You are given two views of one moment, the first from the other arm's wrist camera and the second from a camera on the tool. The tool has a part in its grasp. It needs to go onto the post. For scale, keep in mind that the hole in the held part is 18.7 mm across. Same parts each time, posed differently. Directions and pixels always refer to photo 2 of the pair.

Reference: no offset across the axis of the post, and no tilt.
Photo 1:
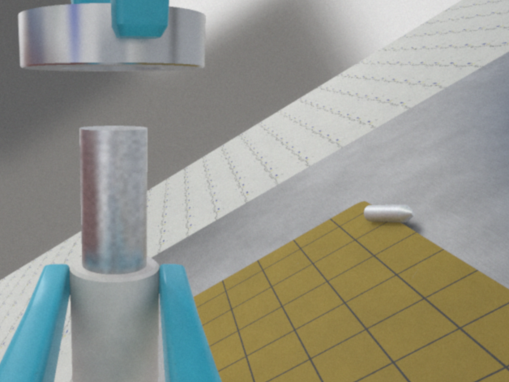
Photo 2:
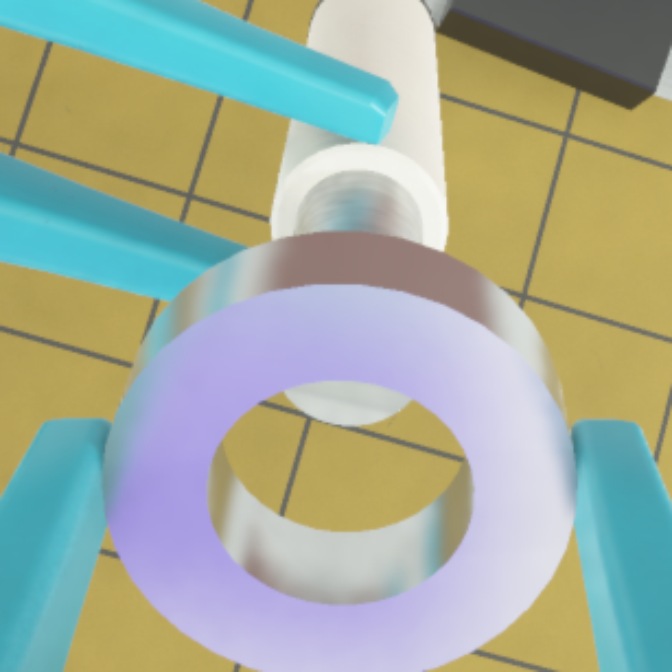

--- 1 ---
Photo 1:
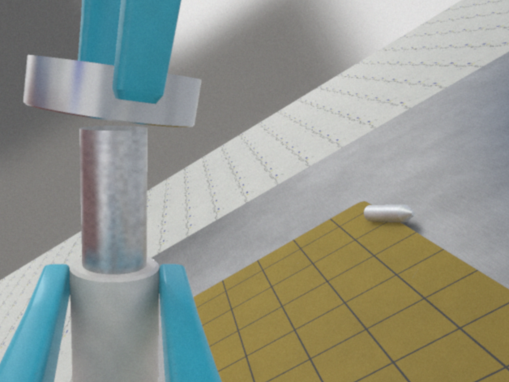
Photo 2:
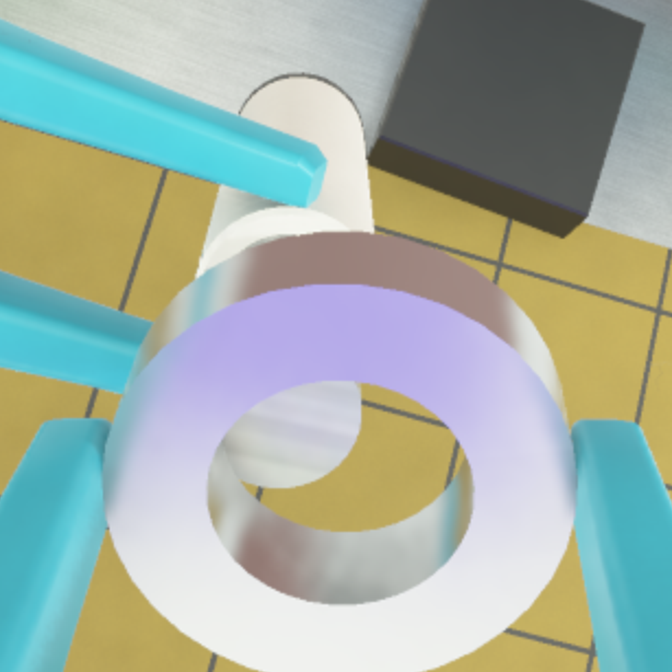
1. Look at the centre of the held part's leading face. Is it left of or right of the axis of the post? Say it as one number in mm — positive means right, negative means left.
+5

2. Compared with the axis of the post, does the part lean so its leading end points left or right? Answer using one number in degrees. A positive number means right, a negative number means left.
+2.7

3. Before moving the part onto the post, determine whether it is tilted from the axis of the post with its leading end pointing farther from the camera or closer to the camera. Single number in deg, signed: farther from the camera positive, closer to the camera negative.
-7.4

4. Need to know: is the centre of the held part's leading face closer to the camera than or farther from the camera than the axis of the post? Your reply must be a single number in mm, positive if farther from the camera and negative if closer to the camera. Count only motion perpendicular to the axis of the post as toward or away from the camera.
0
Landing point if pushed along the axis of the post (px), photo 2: (345, 416)
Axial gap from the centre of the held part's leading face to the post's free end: 2 mm
